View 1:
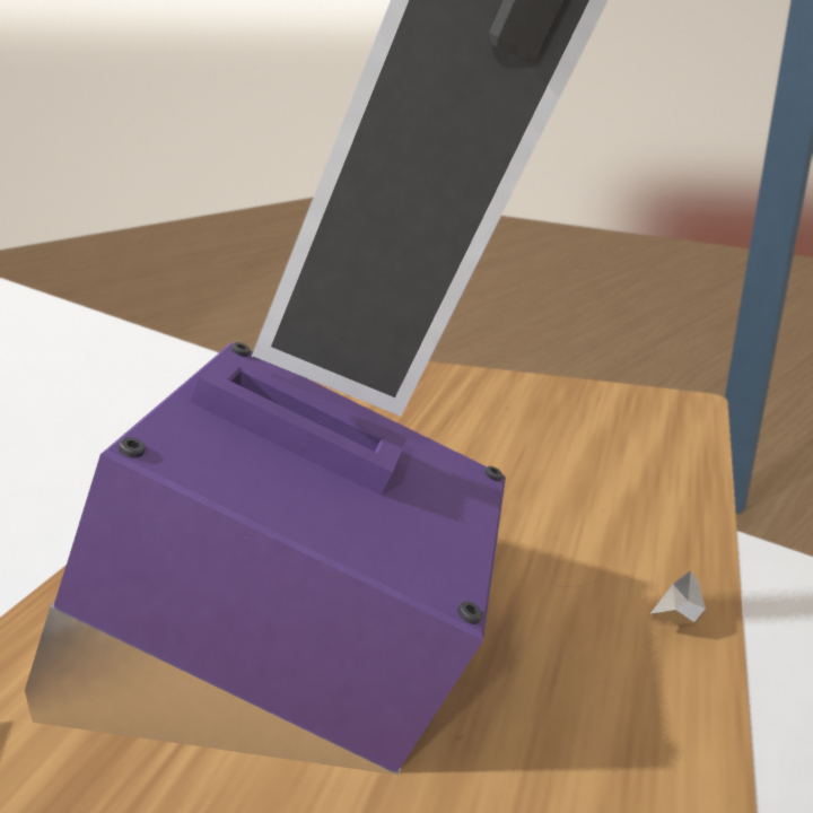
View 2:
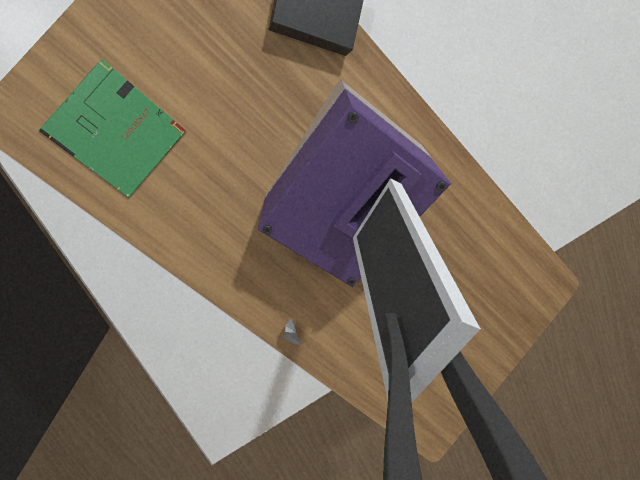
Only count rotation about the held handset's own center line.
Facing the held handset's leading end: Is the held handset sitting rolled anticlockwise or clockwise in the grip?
anticlockwise
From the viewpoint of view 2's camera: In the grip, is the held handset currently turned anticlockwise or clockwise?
clockwise
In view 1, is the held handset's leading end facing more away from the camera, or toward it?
away
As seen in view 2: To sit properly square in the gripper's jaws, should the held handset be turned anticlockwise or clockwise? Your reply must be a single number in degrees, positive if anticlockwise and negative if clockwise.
27
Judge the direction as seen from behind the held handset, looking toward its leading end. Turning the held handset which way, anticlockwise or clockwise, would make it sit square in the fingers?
anticlockwise
